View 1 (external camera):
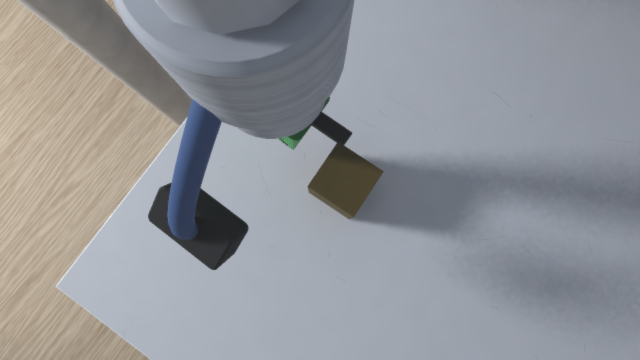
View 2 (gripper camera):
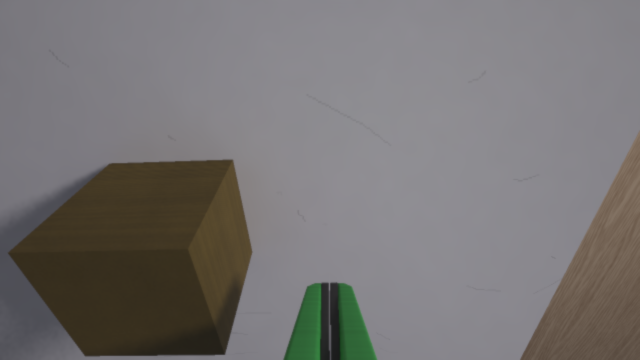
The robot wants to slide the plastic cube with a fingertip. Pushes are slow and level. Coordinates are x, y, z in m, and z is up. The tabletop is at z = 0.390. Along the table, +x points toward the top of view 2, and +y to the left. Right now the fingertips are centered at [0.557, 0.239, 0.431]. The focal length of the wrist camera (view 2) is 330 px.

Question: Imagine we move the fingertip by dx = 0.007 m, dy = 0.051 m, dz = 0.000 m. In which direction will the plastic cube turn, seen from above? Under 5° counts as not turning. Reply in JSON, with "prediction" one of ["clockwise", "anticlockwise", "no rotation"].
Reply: {"prediction": "anticlockwise"}
